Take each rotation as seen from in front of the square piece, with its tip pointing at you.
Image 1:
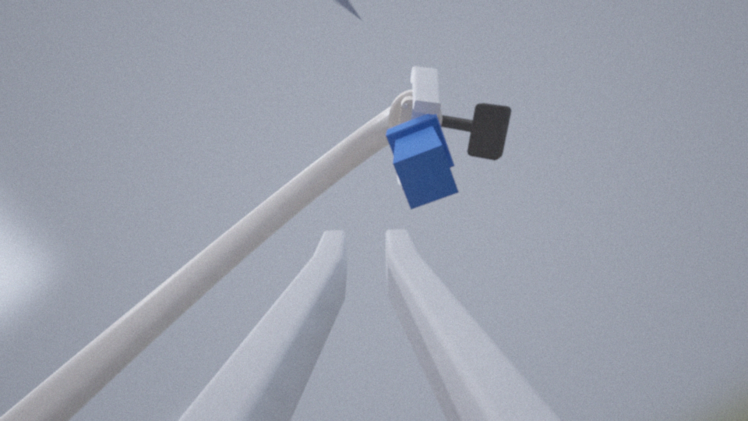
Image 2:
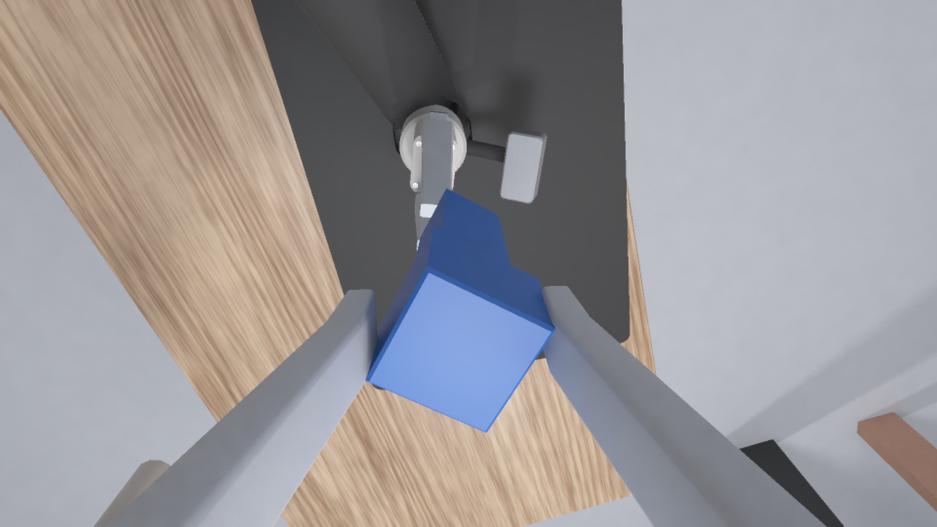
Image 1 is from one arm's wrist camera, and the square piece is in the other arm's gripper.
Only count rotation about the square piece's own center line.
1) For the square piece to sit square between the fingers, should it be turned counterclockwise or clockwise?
clockwise
